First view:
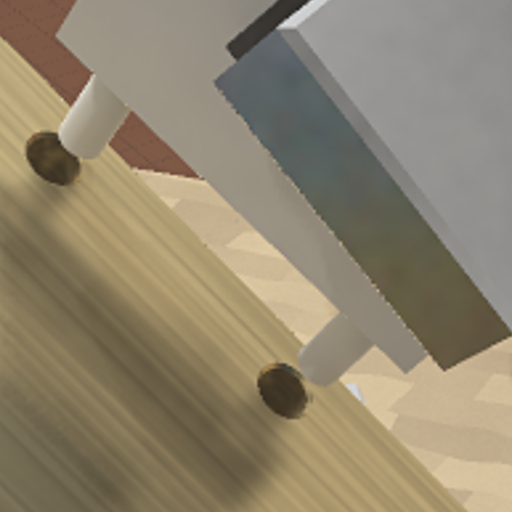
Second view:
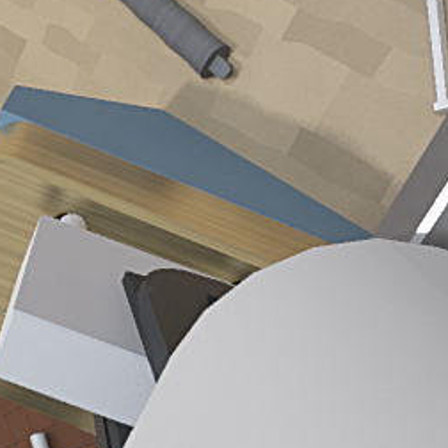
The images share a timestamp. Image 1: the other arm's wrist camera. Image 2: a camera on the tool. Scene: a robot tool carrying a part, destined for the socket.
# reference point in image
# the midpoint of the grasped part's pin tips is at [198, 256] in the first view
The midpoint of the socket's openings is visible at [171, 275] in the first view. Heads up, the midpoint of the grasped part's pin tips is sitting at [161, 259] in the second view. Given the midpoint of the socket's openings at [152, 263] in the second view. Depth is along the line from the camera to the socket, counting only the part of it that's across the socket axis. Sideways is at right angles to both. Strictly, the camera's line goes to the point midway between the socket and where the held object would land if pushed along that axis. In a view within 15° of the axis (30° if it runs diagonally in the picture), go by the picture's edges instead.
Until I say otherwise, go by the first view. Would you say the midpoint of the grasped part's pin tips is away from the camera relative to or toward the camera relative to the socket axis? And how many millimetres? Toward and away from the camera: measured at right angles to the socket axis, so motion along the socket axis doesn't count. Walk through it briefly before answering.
The first view: leading end at [198, 256], socket at [171, 275]
The second view: leading end at [161, 259], socket at [152, 263]
Let g be the gap along the axis, d the offset away from the first view's camera, and s the offset to the right in the first view
s ≈ 0.8 mm
In the first view it looks 3.6 mm out along the axis: 0.68 g + 0.73 d = 3.6
In the second view it looks -0.6 mm out along the axis: 0.38 g - 0.84 d + 0.38 s = -0.6
Solving: g = 2.8 mm, d = 2.3 mm
Answer: away, 2.3 mm
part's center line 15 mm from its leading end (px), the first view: [261, 181]
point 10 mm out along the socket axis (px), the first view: [213, 228]
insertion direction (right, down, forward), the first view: [-0.54, 0.43, 0.72]
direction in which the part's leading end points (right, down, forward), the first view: [-0.53, 0.44, 0.72]
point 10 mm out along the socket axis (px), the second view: [154, 284]
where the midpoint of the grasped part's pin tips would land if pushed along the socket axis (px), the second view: [160, 254]
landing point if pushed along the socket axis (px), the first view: [187, 269]
